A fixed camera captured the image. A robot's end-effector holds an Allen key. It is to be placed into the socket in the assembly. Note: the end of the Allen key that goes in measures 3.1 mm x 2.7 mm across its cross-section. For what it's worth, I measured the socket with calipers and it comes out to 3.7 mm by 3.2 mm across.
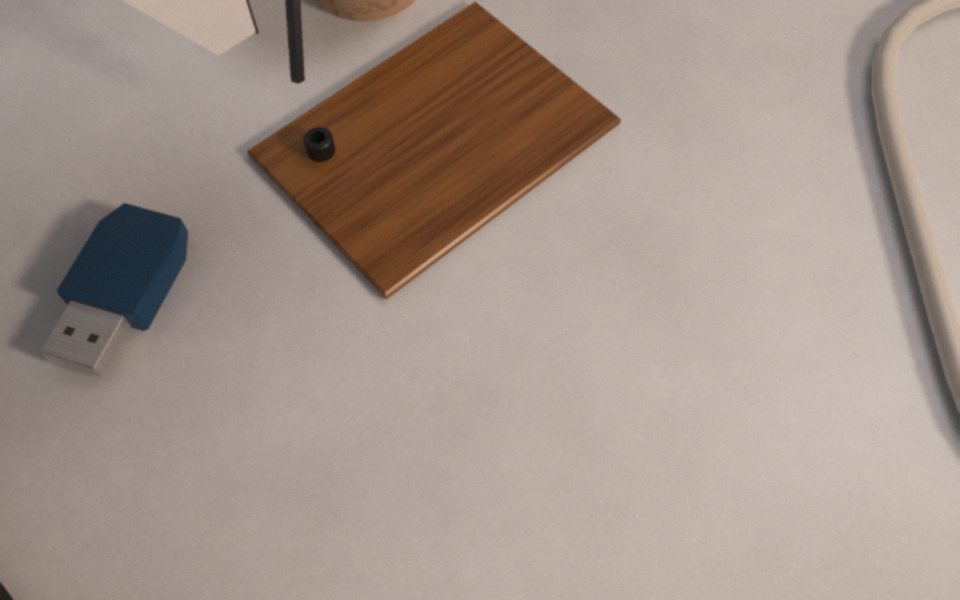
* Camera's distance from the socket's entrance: 20.8 cm
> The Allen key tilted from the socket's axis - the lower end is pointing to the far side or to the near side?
Near side
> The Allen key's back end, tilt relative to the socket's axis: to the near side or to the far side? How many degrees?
Far side, 4 deg
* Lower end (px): (297, 79)
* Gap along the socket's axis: 20.2 mm
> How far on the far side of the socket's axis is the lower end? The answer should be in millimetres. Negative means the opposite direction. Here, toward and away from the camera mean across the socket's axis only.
-1.6
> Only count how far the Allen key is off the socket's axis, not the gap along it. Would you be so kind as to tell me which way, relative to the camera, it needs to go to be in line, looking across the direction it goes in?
Away from the camera
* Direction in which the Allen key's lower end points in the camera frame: [-0.11, 0.57, 0.81]
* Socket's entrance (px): (317, 137)
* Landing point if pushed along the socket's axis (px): (316, 143)
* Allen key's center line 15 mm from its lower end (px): (293, 17)
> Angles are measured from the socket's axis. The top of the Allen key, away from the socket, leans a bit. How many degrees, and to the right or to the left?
9° to the right
